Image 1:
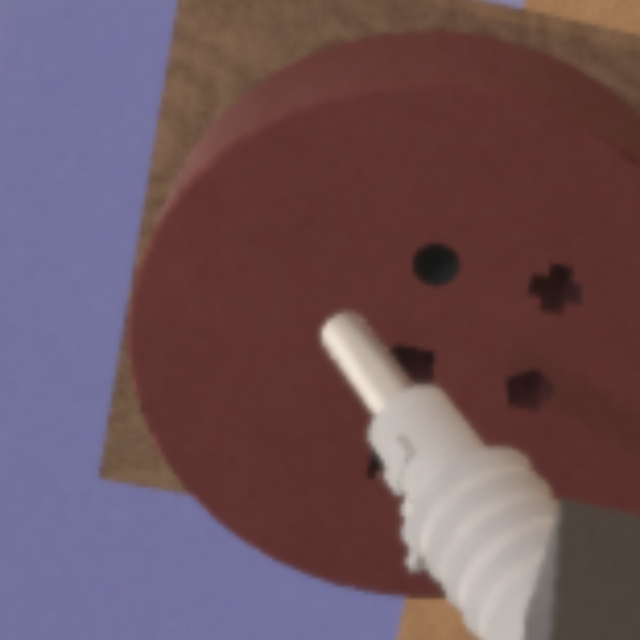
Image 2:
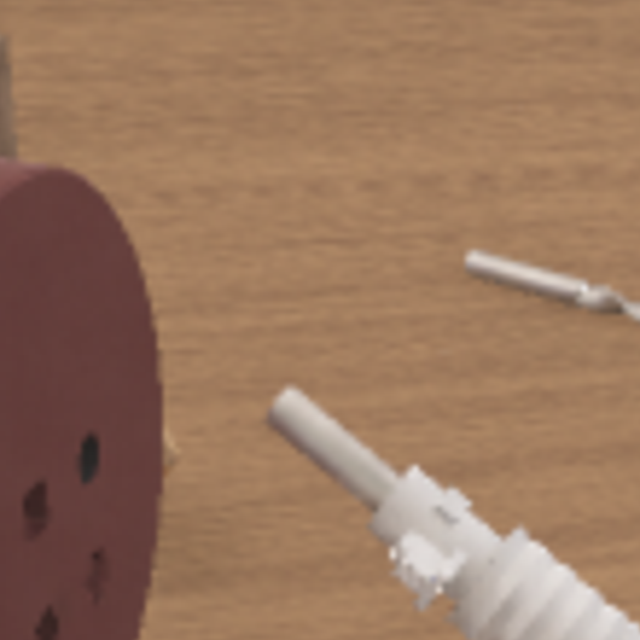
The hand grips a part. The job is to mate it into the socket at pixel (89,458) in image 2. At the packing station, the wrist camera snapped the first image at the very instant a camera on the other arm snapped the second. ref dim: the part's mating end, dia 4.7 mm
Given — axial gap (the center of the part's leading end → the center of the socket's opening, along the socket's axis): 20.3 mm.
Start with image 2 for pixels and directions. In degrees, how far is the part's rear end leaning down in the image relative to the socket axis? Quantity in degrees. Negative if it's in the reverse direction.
+30.3
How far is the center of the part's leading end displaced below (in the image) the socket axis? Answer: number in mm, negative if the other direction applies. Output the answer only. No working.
-8.5
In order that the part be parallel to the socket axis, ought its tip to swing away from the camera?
Yes
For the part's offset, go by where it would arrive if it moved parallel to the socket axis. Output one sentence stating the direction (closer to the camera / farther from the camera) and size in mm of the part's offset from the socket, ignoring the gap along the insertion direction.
The part is 2.4 mm closer to the camera.
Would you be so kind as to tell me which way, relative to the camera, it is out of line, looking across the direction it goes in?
Toward the camera
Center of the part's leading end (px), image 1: (342, 330)
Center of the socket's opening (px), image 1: (436, 264)
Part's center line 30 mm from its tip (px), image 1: (489, 529)
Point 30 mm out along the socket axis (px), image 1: (420, 411)
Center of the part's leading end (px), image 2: (277, 403)
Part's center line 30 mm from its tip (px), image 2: (506, 594)
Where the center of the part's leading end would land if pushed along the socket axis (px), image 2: (88, 373)
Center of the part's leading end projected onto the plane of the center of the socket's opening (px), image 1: (360, 238)
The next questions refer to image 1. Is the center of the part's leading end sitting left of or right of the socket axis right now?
Left
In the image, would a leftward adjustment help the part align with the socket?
No
